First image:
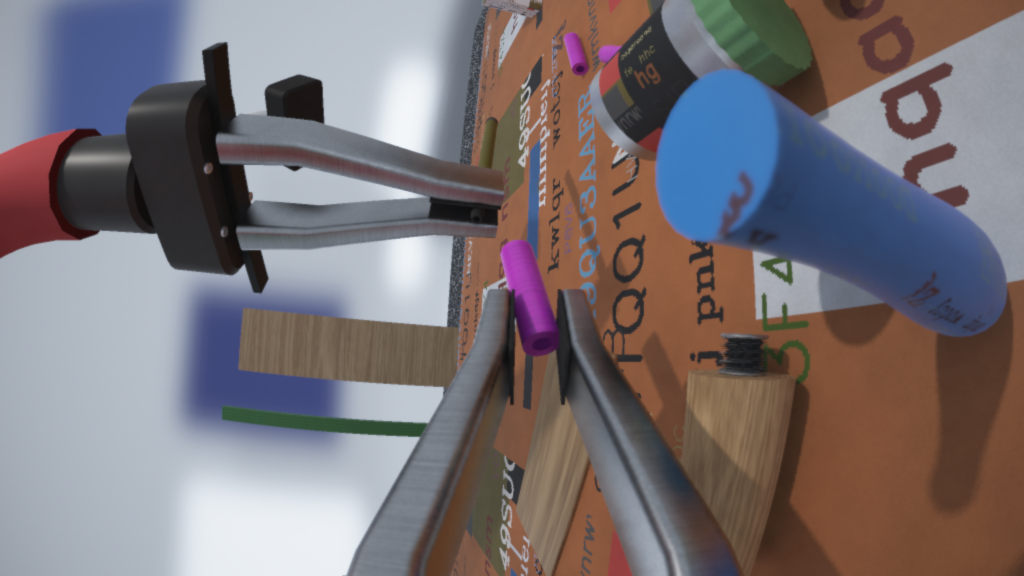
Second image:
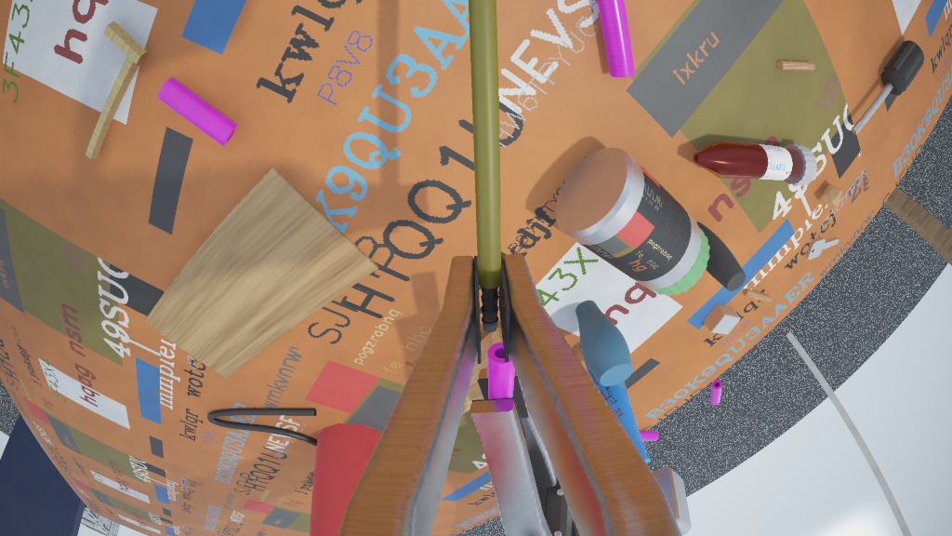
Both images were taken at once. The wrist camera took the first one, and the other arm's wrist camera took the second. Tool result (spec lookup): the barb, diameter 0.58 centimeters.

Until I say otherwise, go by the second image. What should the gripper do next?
Swing the gripped tubing's rear end 10.9° to the near side, pivoting on its leading end. Move the gripped tubing 4.4 mm left and 16.1 mm to the near side. Then push it straight on.
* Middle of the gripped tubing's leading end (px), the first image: (516, 252)
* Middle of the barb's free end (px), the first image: (476, 219)
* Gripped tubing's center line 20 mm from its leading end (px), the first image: (527, 291)
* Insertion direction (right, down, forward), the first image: [0.03, -0.69, 0.72]
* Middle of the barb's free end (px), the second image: (490, 328)
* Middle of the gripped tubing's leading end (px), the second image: (501, 352)
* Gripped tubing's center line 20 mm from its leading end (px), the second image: (501, 380)
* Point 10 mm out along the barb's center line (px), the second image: (490, 351)
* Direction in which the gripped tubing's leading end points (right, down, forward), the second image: [-0.04, -0.77, -0.63]
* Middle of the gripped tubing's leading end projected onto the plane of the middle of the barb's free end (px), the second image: (502, 303)
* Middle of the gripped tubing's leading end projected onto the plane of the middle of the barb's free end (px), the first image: (517, 214)
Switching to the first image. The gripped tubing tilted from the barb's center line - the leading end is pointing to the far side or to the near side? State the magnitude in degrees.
0.6° to the near side
